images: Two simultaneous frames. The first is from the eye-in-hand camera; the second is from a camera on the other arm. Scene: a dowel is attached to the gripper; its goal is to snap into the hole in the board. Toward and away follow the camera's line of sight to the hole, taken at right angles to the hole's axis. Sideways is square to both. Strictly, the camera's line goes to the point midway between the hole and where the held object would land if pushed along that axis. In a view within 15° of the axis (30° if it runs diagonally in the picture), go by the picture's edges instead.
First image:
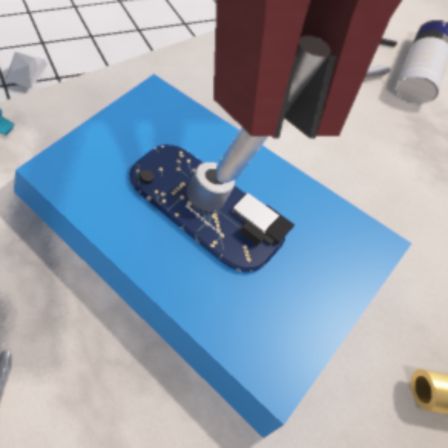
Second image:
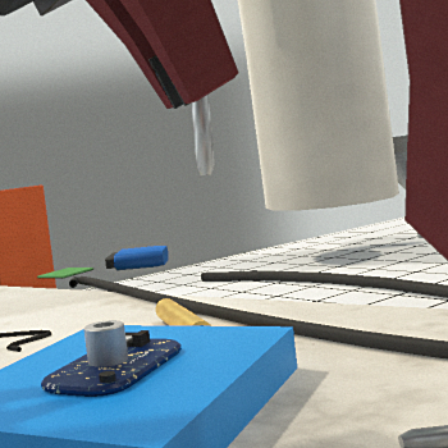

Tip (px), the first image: (223, 177)
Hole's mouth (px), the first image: (215, 176)
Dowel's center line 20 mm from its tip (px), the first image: (260, 123)
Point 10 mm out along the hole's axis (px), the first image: (225, 157)
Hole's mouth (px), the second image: (103, 324)
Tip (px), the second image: (206, 175)
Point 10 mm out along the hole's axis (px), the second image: (99, 291)
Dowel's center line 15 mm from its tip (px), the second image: (201, 121)
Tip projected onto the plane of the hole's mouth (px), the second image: (223, 316)
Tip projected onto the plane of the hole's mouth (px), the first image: (177, 262)

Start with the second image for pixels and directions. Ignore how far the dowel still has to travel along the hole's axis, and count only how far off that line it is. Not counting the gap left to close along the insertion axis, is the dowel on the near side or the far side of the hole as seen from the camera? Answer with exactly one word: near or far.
near

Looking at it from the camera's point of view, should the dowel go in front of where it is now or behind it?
behind

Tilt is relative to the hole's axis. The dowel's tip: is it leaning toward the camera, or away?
toward

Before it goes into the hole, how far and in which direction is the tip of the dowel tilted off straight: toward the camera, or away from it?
3° toward the camera

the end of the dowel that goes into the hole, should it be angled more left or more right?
right

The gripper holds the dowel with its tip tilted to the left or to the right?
The tip is tilted to the left.
